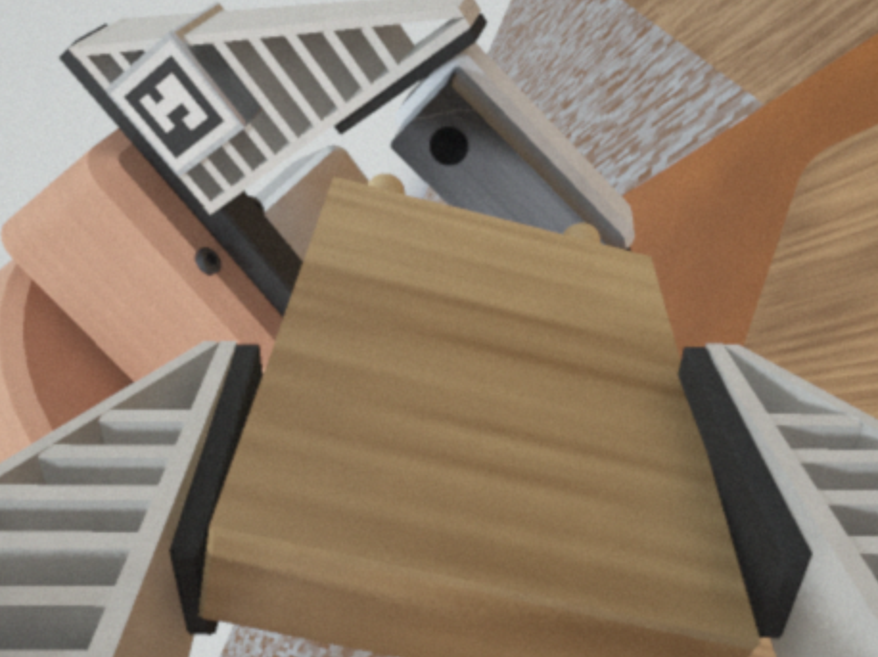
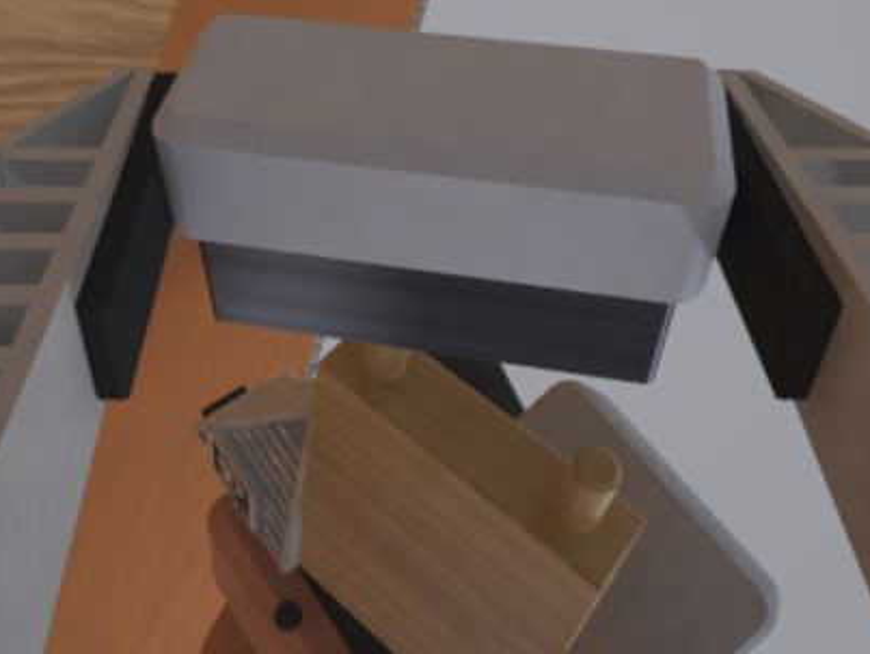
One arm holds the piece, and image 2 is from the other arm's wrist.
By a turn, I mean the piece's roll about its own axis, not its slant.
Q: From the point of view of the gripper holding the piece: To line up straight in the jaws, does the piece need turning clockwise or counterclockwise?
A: counterclockwise
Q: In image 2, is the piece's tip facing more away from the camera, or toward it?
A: toward
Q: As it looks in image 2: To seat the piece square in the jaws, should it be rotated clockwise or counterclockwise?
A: clockwise
